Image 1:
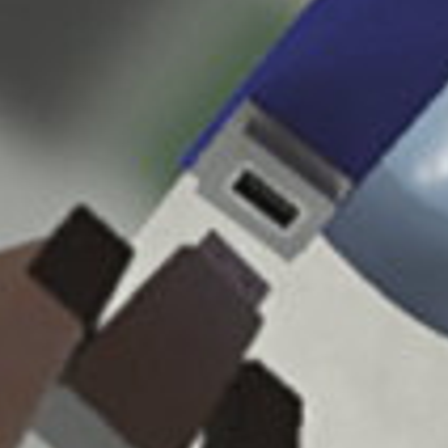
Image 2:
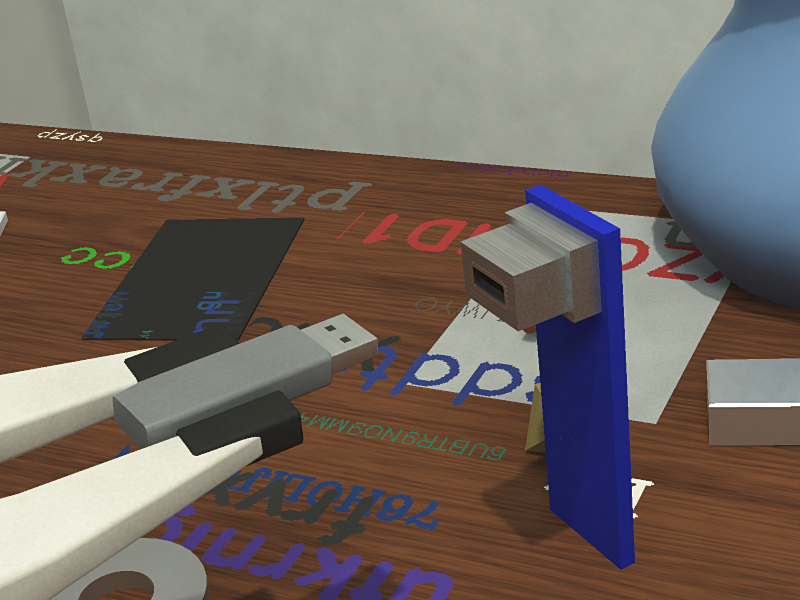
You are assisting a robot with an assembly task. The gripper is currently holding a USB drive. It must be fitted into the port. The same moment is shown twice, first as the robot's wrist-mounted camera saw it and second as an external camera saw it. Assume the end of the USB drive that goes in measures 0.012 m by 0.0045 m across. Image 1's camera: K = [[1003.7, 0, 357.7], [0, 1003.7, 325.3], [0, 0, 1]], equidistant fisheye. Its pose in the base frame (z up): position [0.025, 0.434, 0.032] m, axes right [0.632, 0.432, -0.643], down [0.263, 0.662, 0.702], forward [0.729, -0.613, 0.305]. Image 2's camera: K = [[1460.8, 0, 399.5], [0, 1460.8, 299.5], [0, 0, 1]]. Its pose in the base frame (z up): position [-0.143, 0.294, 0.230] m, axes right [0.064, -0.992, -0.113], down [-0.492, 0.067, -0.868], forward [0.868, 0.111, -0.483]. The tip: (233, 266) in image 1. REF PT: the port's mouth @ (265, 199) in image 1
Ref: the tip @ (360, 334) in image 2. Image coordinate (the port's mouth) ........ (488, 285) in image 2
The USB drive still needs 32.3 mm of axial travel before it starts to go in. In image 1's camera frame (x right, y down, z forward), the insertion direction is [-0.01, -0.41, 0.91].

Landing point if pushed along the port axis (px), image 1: (253, 199)
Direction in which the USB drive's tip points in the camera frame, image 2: [0.80, -0.31, 0.52]
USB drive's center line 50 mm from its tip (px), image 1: (103, 436)
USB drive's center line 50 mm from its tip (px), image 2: (144, 419)
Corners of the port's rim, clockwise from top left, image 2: (472, 265), (503, 286), (505, 306), (474, 285)
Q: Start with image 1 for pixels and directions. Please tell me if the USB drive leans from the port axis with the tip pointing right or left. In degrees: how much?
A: Right, 9°
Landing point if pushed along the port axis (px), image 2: (492, 283)
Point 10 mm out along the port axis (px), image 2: (449, 301)
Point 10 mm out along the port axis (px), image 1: (261, 218)
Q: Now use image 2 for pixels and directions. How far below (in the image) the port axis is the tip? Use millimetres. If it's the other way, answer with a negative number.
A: -0.2
